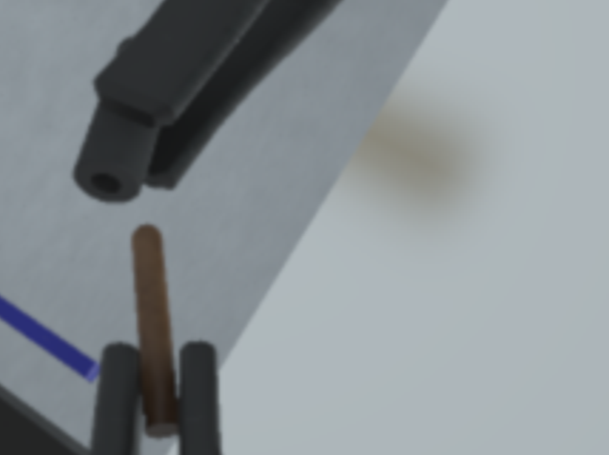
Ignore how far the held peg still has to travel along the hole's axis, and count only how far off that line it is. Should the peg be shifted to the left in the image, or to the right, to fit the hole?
It should be shifted to the left.
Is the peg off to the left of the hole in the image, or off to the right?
It's off to the right.
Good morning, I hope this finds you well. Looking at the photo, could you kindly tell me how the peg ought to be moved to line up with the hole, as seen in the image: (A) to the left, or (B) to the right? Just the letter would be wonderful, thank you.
A
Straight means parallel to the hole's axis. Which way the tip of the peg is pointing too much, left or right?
It points too much to the left.
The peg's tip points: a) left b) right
a
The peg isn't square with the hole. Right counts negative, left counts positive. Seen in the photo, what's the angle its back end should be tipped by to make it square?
17°
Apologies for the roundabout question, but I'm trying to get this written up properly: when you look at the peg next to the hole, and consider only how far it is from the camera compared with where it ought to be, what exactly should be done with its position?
Move it farther from the camera
